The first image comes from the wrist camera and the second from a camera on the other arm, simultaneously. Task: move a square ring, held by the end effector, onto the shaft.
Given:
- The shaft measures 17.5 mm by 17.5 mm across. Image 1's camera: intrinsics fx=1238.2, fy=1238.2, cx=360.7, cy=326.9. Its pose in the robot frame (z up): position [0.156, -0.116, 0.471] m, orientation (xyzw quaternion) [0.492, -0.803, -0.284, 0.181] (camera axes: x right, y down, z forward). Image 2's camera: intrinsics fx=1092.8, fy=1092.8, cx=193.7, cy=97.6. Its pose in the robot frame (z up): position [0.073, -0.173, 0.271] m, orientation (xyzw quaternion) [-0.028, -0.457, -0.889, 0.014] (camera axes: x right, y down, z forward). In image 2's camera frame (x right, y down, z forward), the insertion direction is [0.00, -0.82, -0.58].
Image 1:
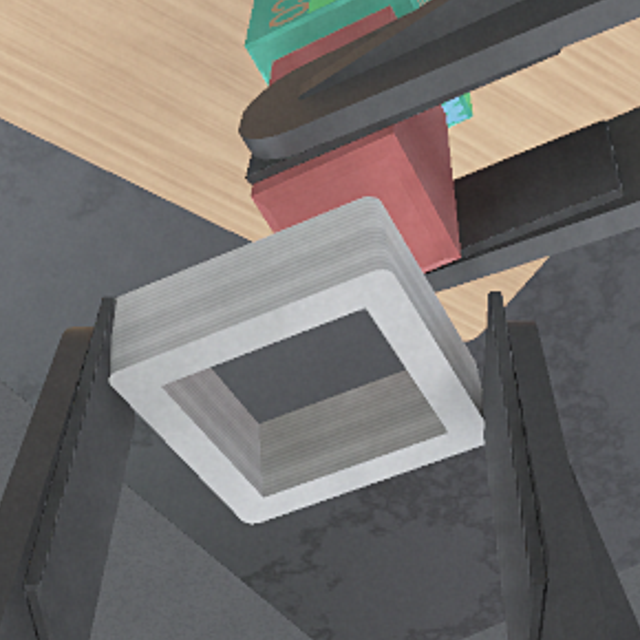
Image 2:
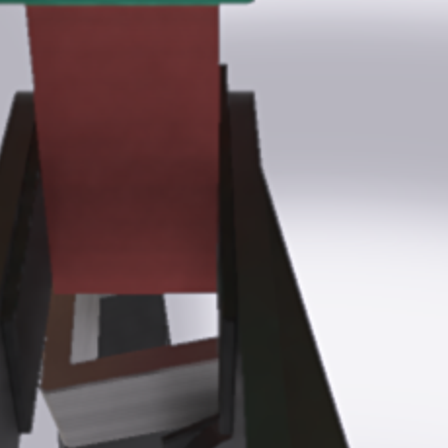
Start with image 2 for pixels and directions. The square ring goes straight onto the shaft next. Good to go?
Not yet. Tilt the square ring's tail end 13 deg left, pivoting on its leading end. Roll it 2 deg counterclockwise, as seen from its tail end. Shift the square ring 2 mm left and 7 mm to the near side. Then slide it straight on.
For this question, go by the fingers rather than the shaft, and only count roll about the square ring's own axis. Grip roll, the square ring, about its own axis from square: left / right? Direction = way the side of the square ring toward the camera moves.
left
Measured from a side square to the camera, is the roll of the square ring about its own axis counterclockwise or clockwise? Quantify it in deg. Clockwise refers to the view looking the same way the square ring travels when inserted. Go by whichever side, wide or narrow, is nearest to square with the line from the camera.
counterclockwise, 12 deg
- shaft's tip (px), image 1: (357, 234)
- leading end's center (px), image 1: (302, 335)
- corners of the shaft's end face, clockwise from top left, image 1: (268, 209), (387, 156), (443, 259), (329, 306)
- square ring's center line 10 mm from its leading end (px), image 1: (310, 409)
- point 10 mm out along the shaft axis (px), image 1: (356, 285)
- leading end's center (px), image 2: (156, 284)
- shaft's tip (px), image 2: (138, 249)
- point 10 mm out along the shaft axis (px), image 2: (141, 310)
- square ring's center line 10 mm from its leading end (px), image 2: (174, 338)
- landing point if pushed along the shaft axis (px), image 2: (154, 209)
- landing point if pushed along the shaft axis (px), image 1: (308, 269)
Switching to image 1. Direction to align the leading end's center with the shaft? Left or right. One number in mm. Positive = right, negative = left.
5
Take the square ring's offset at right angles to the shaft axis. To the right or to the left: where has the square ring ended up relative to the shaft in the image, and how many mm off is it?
To the left, 5 mm
